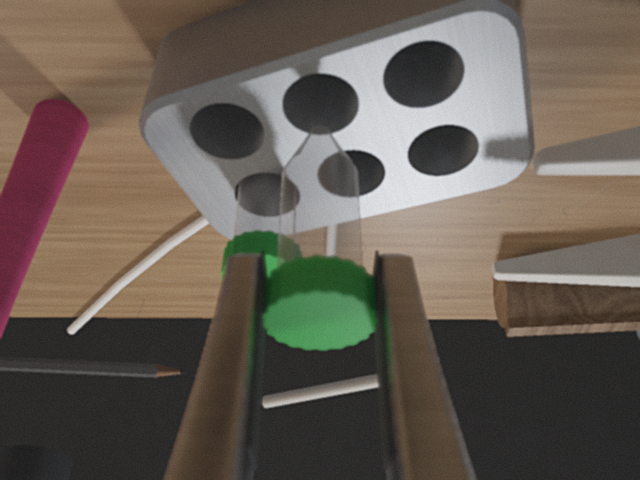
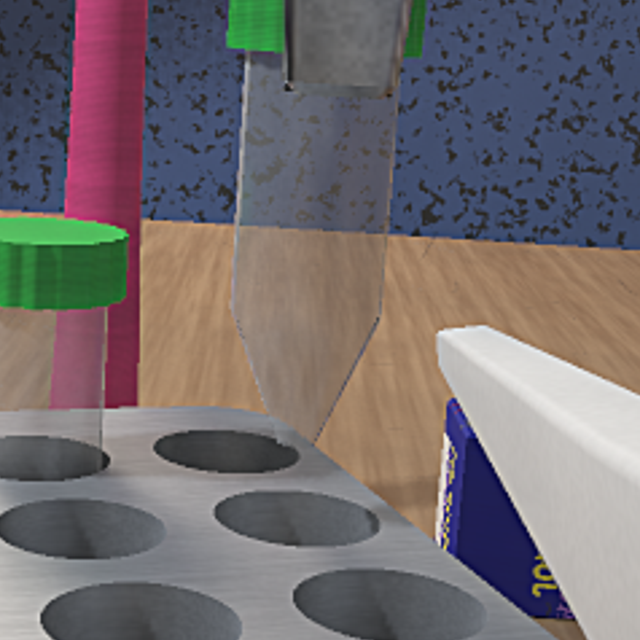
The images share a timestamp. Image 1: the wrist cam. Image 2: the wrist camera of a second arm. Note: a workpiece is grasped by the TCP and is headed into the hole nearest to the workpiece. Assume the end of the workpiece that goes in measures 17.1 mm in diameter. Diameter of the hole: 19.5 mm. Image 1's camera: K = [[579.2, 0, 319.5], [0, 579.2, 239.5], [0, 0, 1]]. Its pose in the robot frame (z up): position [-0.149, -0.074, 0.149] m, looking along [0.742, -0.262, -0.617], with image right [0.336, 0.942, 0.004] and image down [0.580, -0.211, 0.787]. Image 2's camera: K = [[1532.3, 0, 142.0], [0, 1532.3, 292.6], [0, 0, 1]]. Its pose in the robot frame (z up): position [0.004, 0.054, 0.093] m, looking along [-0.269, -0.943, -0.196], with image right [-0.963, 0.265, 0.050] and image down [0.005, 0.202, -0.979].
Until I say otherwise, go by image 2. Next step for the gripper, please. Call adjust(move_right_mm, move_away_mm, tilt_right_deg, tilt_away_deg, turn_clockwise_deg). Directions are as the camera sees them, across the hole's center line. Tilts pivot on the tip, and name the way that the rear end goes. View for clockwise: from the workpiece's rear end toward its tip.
adjust(0.7, -0.2, 0, 0, 0)
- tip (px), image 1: [320, 132]
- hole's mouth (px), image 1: [320, 105]
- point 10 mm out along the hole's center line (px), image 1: [321, 132]
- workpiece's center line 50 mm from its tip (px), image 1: [320, 310]
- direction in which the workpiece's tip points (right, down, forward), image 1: [0.00, -0.79, 0.62]
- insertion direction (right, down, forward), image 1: [0.00, -0.79, 0.62]
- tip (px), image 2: [295, 442]
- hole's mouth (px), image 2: [296, 517]
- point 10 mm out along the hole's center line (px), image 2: [302, 435]
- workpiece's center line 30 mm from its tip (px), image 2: [314, 185]
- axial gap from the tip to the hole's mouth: 9.0 mm
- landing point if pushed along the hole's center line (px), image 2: [290, 516]
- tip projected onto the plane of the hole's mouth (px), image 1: [319, 108]

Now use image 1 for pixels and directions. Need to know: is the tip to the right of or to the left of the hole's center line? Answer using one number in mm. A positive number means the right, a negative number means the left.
-0.2
